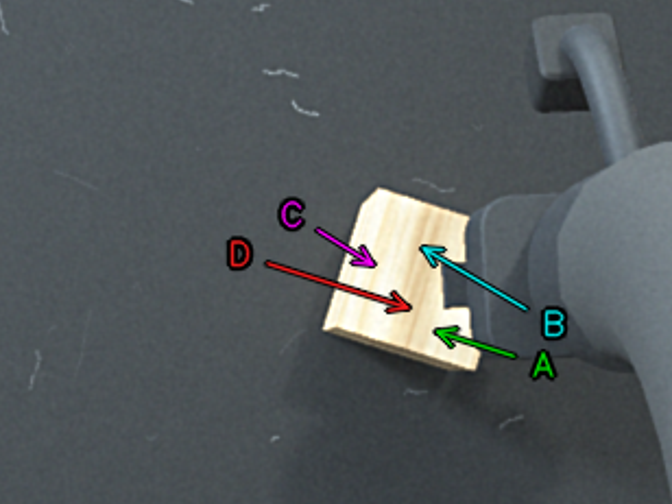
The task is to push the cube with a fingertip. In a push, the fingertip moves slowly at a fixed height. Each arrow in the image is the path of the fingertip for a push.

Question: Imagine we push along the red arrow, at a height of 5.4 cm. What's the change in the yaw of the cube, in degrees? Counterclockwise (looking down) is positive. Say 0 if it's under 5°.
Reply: 26
